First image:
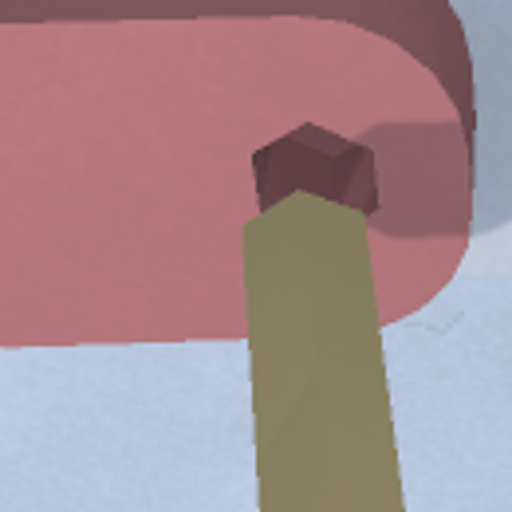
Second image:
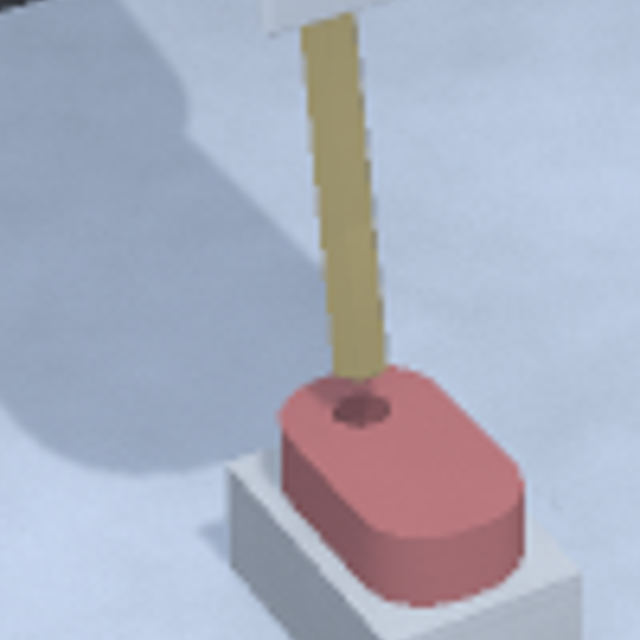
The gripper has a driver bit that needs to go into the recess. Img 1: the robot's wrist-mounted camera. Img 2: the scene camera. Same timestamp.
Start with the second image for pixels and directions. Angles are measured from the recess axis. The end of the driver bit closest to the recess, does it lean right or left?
It leans right.
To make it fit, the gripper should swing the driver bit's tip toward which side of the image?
Left
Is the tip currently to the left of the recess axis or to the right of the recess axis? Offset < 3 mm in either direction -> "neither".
neither
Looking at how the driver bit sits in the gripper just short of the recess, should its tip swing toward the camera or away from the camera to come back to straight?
Its tip should swing 6° away from the camera.
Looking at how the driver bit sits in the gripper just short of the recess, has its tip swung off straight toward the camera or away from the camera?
Its tip has swung 6° toward the camera.
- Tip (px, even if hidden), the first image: [306, 244]
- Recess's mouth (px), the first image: [316, 181]
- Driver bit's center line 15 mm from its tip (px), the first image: [322, 396]
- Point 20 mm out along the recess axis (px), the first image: [289, 378]
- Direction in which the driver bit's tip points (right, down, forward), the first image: [-0.21, -0.62, 0.76]
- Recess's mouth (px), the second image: [361, 410]
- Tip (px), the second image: [361, 368]
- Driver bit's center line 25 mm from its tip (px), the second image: [345, 200]
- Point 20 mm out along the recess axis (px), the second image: [358, 285]
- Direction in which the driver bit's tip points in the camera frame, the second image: [0.04, 0.93, 0.38]
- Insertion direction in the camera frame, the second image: [-0.03, 0.88, 0.47]
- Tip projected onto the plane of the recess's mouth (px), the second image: [362, 410]
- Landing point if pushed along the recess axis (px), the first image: [315, 182]
